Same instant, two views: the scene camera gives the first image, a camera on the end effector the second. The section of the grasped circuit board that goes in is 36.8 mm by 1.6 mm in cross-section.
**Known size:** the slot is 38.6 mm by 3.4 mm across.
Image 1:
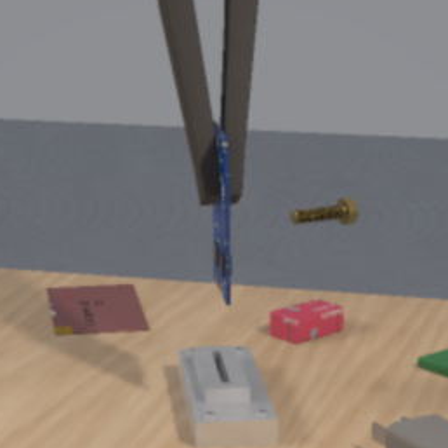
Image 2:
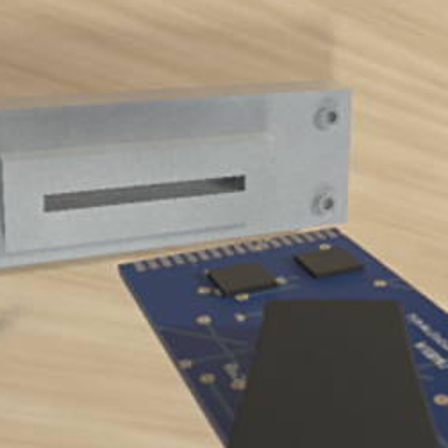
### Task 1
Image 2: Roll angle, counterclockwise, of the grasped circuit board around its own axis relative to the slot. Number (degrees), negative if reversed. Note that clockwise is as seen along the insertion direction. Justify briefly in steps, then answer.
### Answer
Across its tip, its midline runs from (117, 268) to (334, 231)
Matched to the slot, that would run from (117, 265) to (334, 234)
So it's rolled about 2° counterclockwise
Final answer: 2
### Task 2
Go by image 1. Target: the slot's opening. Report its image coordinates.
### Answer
(220, 366)
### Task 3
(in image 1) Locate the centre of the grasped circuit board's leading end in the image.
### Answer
(221, 291)
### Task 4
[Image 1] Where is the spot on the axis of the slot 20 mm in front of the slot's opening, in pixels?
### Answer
(220, 317)
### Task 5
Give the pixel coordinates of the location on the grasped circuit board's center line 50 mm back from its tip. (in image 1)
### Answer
(220, 162)
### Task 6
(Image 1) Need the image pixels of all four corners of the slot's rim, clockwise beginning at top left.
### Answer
(211, 351), (219, 351), (230, 382), (221, 382)
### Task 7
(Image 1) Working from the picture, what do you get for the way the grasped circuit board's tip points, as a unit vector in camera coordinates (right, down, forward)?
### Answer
[0.01, 0.94, 0.33]
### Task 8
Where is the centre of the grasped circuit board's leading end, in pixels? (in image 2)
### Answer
(232, 248)
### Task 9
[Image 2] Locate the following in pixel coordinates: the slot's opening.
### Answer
(149, 192)
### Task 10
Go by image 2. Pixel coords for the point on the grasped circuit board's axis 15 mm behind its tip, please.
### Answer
(267, 285)
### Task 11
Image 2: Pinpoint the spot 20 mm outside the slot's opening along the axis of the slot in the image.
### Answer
(177, 228)
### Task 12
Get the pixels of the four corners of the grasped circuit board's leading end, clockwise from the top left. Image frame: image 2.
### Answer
(117, 263), (334, 226), (334, 235), (118, 273)
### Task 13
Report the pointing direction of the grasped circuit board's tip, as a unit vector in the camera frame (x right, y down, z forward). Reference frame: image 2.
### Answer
[-0.44, -0.21, 0.87]
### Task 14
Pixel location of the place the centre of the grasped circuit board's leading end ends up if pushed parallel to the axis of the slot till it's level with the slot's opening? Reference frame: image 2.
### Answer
(178, 189)
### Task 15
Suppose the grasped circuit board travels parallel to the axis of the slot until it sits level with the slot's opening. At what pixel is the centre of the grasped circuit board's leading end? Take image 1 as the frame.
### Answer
(222, 370)
